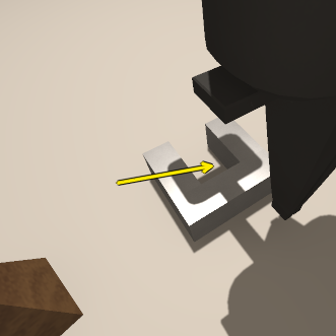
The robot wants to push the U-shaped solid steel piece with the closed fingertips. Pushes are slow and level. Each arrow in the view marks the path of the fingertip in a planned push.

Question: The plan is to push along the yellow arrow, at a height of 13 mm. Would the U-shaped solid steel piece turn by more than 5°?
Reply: Yes.
